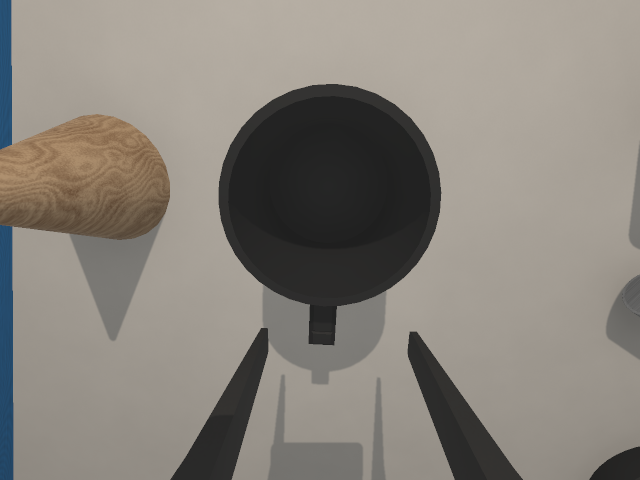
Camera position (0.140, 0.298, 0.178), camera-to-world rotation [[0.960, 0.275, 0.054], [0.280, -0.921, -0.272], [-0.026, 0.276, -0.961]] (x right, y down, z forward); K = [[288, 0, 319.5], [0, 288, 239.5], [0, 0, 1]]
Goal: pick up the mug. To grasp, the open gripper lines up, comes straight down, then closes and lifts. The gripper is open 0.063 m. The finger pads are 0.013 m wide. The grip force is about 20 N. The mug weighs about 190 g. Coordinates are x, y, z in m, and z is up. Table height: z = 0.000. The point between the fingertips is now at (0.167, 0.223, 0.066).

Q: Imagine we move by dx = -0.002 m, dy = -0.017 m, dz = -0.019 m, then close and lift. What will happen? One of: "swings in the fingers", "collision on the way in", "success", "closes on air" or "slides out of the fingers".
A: closes on air

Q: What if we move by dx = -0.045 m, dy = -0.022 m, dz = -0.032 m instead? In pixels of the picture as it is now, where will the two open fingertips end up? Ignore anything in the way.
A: (195, 316) and (304, 319)

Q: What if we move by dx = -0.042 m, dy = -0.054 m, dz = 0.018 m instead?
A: (138, 442) and (282, 447)

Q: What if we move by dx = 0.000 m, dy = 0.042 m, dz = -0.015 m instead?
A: (295, 244) and (432, 246)

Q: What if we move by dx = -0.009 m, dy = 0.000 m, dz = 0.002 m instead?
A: (247, 336) and (390, 339)

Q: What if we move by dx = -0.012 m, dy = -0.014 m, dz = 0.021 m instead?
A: (219, 391) and (380, 396)

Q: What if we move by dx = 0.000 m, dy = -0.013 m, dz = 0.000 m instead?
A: (262, 360) and (398, 364)
